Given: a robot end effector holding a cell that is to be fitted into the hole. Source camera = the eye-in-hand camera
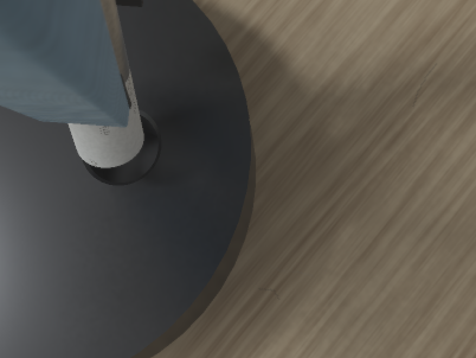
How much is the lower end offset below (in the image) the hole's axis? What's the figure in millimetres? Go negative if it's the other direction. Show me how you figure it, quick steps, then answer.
Lower end at [110, 141], hole at [120, 145]
Gap along the axis ≈ 8.9 mm
Pushed straight in, it lands at [120, 152]
Its miss has a component of 7.4 px down in the image
Scale that way ≈ 4.32 px/mm
Offset = 7.4 / 4.32 = 1.7 mm
Answer: 1.7
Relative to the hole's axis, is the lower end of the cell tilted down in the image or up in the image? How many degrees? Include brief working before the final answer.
Lower end at [110, 141]
10 mm back along its center line: [101, 110]
If it were straight, that would be at [98, 127]
The difference has a component of 17.7 px up in the image
At about 4.8 px/mm, that's 17.7 / 4.8 = 3.7 mm
Its tail end leans asin(3.7 / 10) = 22° that way, so its lower end points down in the image
Answer: 22° down
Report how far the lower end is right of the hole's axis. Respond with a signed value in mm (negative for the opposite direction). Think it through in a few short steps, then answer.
Lower end at [110, 141], hole at [120, 145]
Gap along the axis ≈ 8.9 mm
Pushed straight in, it lands at [120, 152]
Its miss has a component of 0.5 px left
Scale that way ≈ 4.41 px/mm
Offset = 0.5 / 4.41 = 0.1 mm
Answer: -0.1
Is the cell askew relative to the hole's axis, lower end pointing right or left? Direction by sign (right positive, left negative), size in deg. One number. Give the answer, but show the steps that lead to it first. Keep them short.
Lower end at [110, 141]
10 mm back along its center line: [101, 110]
If it were straight, that would be at [98, 127]
The difference has a component of 2.0 px right
At about 4.94 px/mm, that's 2.0 / 4.94 = 0.4 mm
Its tail end leans asin(0.4 / 10) = 2° that way, so its lower end points left
Answer: -2
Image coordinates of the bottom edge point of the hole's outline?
[119, 181]
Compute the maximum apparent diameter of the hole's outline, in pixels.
75
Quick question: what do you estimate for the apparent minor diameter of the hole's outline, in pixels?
70
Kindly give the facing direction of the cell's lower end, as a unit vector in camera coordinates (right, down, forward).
[0.06, 0.60, 0.80]
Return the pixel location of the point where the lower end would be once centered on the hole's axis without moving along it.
[111, 133]
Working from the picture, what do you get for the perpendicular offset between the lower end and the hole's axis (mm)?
1.7
